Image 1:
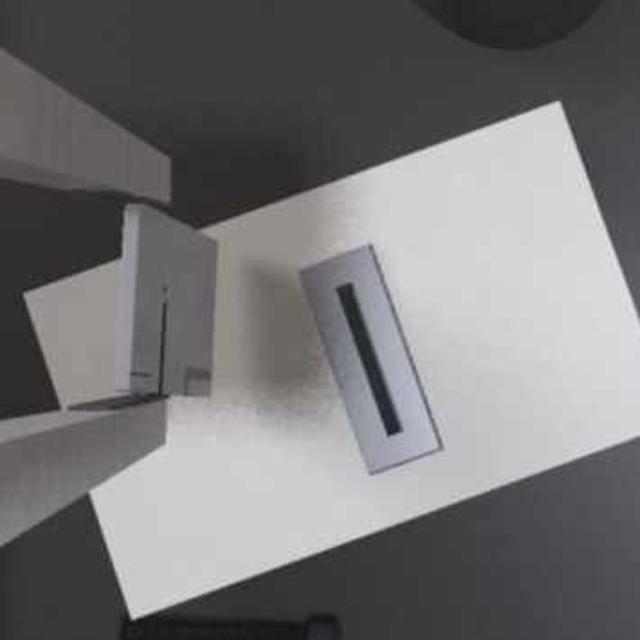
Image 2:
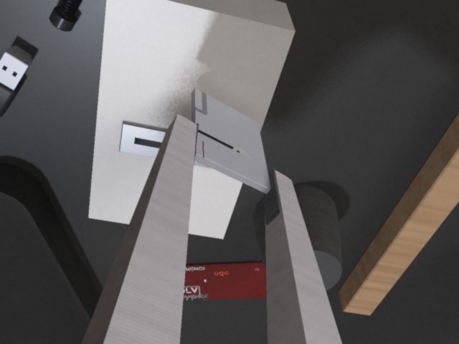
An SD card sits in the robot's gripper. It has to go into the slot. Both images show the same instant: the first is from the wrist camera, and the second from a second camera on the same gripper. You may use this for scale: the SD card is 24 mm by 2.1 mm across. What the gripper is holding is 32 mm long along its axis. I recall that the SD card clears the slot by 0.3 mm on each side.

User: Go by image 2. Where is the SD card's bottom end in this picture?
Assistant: [225, 107]
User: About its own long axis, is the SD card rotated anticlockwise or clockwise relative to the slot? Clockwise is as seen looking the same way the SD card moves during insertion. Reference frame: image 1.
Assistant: clockwise
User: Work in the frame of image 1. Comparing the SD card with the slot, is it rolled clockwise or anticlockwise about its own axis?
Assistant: clockwise
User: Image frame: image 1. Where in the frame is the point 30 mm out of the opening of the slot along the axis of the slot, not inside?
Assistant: [325, 360]
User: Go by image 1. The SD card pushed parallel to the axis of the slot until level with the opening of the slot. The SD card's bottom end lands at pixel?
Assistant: [213, 319]
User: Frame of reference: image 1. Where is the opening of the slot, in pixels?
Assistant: [369, 359]
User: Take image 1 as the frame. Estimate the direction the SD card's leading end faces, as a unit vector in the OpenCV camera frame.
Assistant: [0.00, 0.12, 0.99]
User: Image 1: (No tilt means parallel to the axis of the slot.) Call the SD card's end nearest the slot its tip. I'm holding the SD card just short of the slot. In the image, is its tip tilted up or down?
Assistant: Down
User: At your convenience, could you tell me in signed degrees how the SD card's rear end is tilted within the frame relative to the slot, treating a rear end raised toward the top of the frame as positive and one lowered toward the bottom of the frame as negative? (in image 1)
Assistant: +3°
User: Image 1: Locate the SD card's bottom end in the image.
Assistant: [208, 318]
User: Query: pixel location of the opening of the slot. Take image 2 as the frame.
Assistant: [170, 147]
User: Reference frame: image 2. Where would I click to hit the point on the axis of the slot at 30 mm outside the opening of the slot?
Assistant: [162, 207]
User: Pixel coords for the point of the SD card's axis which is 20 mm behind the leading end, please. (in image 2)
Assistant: [229, 146]
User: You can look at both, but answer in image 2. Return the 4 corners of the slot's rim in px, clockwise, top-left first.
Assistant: [134, 137], [206, 150], [205, 157], [134, 143]
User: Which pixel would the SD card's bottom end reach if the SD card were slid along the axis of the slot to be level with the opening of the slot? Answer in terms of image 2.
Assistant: [225, 103]
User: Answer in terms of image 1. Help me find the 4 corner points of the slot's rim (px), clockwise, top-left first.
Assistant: [335, 287], [351, 281], [404, 431], [387, 437]
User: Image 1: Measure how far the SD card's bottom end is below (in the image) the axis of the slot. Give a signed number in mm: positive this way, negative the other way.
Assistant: -6.2
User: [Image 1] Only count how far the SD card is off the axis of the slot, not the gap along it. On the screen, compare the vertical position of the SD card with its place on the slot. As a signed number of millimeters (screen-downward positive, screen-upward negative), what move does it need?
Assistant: +6.2 mm
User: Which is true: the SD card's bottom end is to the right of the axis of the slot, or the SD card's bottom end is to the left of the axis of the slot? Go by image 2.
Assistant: right
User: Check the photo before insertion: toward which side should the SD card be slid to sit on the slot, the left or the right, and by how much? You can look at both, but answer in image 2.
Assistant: The left, 17.1 mm
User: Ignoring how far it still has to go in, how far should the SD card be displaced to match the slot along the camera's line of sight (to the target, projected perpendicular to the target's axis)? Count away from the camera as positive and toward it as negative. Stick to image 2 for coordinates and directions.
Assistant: +18.5 mm
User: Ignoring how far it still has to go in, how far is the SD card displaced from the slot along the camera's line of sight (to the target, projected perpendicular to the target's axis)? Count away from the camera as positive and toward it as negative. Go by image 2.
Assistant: -18.5 mm
